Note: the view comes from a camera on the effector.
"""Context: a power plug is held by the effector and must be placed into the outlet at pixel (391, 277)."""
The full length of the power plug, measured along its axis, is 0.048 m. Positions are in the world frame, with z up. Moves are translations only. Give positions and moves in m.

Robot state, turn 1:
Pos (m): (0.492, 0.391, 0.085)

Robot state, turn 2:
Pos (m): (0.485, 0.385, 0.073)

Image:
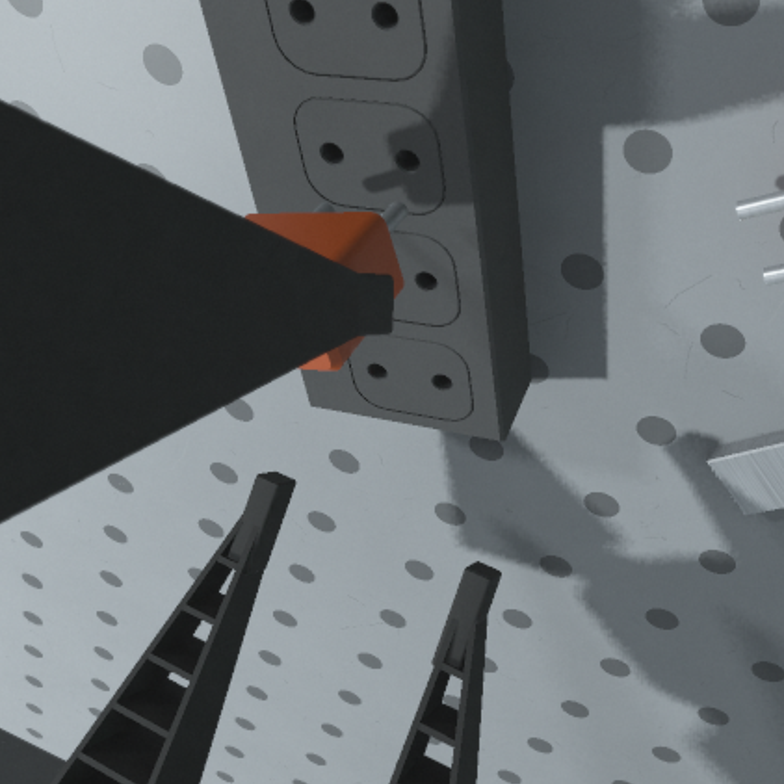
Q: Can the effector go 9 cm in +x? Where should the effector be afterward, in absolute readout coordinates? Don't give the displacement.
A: (0.575, 0.385, 0.073)
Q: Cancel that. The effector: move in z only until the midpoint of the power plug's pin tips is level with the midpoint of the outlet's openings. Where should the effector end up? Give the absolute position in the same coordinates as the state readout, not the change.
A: (0.485, 0.385, 0.064)
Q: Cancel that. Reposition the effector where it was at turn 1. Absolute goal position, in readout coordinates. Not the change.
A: (0.492, 0.391, 0.085)
